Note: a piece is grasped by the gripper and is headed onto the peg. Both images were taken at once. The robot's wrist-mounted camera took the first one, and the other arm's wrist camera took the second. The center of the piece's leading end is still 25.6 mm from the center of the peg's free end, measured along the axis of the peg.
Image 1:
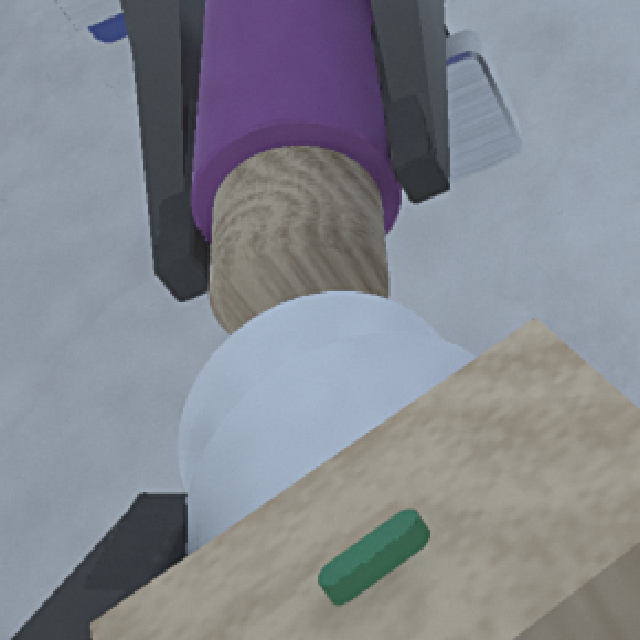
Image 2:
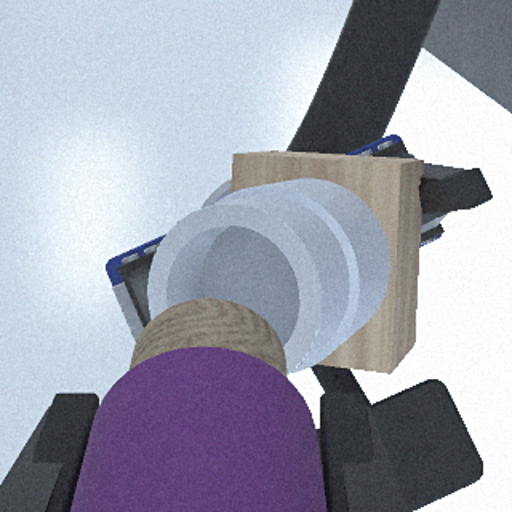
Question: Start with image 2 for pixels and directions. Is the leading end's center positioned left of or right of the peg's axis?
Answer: right
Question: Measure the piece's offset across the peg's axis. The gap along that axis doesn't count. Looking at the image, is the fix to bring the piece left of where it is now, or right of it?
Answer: The fix is to bring it left.
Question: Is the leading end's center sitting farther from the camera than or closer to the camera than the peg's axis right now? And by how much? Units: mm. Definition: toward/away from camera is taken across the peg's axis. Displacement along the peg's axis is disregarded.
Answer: farther, 0.8 mm
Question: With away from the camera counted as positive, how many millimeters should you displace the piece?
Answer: -0.8 mm
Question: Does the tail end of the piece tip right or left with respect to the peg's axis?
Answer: right
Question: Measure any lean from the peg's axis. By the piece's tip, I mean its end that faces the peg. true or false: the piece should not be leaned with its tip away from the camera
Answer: false
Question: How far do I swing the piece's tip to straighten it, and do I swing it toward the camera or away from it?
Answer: 16°, away from the camera
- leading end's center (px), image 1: (326, 426)
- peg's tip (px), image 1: (301, 302)
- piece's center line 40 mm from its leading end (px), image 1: (418, 588)
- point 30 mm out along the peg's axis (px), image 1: (305, 468)
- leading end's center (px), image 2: (231, 297)
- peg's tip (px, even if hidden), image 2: (209, 362)
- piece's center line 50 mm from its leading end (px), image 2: (306, 262)
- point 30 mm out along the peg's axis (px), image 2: (214, 282)
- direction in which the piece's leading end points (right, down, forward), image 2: [-0.34, 0.00, -0.94]
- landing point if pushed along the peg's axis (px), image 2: (230, 367)
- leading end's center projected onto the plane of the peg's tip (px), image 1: (320, 289)
